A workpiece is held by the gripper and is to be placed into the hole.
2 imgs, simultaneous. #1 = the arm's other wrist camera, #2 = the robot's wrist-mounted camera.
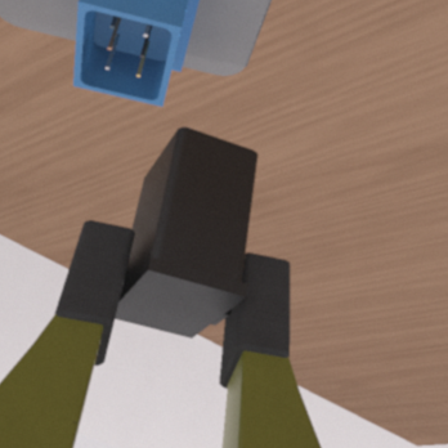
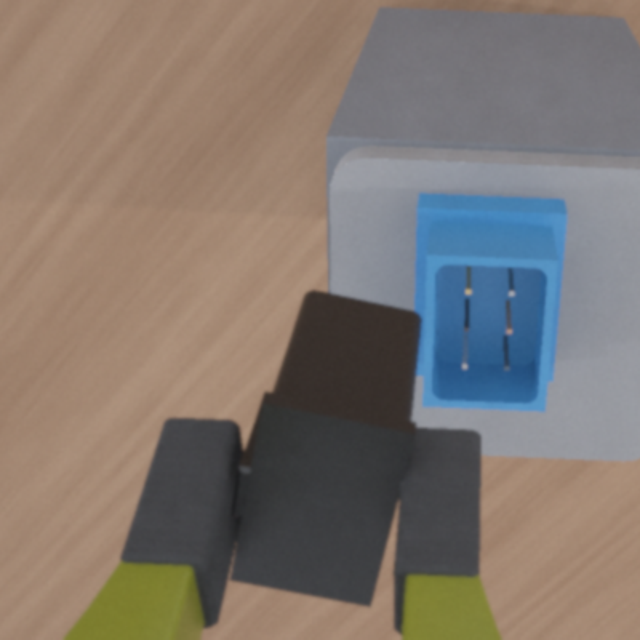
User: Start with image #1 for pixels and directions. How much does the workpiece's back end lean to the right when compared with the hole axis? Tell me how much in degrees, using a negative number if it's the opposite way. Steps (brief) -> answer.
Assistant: Leading end at (199,166)
20 mm back along its center line: (178,272)
If it were straight, that would be at (178,272)
The difference has a component of 0.0 px to the right
At about 6.3 px/mm, that's 0.0 / 6.3 = 0.0 mm
Its back end leans asin(0.0 / 20) = 0° that way
=> 0
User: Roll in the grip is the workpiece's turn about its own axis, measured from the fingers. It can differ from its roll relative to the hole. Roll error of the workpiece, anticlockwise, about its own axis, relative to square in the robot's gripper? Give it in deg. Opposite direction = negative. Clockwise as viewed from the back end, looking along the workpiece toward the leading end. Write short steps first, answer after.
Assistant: Across its leading end, its midline runs from (160,153) to (236,178)
Square in the fingers, that would run from (158,157) to (238,175)
So it's rolled about 11° clockwise
=> -11
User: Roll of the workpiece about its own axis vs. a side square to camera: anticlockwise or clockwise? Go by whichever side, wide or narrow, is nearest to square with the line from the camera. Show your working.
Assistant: Across its leading end, its midline runs from (160,153) to (236,178)
Square to the camera, that would run from (158,158) to (239,173)
So it's rolled about 15° clockwise
=> clockwise
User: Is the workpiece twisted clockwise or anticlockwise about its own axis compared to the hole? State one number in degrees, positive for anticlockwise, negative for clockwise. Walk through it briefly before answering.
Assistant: Across its leading end, its midline runs from (160,153) to (236,178)
Matched to the hole, that would run from (158,157) to (238,175)
So it's rolled about 11° clockwise
=> -11
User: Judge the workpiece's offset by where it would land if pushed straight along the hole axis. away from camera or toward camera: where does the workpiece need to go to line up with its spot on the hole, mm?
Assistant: toward camera, 3.7 mm
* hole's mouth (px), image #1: (124,58)
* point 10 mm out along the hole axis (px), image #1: (111,101)
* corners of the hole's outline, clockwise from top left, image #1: (85,8), (173,30), (157,101), (79,83)
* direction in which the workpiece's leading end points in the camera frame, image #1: [0.09, -0.78, 0.61]
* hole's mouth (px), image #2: (488,336)
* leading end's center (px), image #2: (348,372)
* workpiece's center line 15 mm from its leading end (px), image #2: (333,445)
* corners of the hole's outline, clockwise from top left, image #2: (435,263), (548,268), (537,404), (431,399)
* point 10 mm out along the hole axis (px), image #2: (488,374)
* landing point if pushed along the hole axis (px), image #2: (362,307)
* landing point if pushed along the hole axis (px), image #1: (212,92)
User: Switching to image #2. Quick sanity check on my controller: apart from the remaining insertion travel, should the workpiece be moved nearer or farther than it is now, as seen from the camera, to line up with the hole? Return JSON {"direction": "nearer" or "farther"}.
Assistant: {"direction": "farther"}
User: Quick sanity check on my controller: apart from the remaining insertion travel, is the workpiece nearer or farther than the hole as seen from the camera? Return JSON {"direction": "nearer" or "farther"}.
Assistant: {"direction": "nearer"}
